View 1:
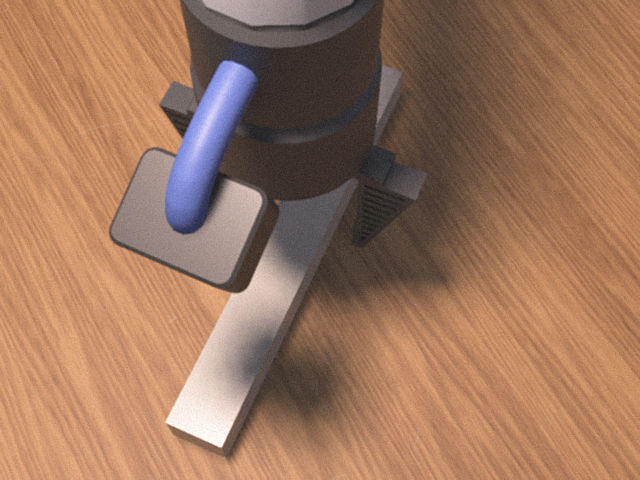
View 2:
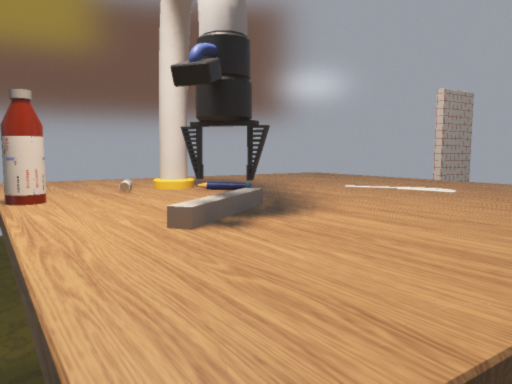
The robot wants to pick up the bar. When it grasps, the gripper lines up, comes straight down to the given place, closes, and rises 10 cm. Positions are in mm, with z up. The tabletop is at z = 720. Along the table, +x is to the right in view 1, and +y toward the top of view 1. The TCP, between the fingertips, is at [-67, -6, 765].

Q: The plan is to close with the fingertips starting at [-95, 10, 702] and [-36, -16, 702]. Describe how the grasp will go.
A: A finger hits the table on the way in.
